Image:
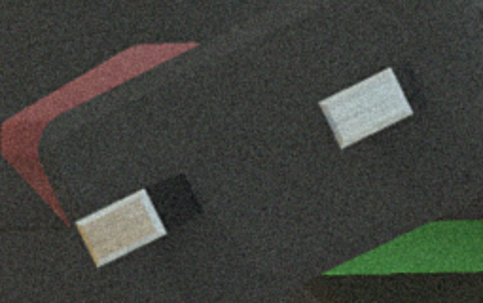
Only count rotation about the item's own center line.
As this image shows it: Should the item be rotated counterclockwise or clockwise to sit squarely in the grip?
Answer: Clockwise

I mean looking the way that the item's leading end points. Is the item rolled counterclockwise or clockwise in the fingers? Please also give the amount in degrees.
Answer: 24.1° clockwise

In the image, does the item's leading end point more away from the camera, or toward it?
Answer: Toward

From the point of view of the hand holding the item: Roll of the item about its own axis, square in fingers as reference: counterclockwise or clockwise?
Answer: Clockwise
